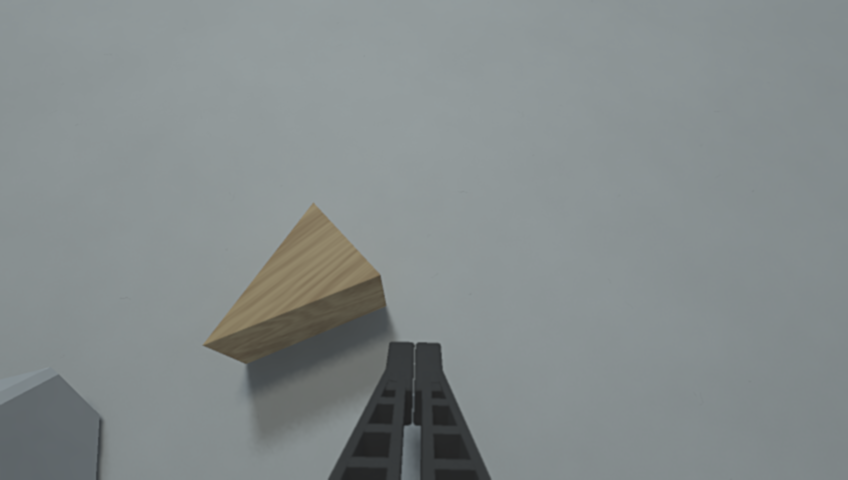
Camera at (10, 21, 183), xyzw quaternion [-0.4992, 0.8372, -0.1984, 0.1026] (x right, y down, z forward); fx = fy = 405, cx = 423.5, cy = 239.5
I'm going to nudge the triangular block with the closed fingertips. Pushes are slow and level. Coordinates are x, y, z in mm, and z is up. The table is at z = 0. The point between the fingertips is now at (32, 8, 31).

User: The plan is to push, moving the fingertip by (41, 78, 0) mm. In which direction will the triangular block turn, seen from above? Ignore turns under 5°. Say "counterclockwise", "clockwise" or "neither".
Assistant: neither

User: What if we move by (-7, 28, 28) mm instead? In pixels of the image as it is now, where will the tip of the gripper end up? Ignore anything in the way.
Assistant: (341, 412)

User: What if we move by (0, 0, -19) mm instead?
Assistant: (414, 365)

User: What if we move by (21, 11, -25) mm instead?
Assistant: (370, 336)
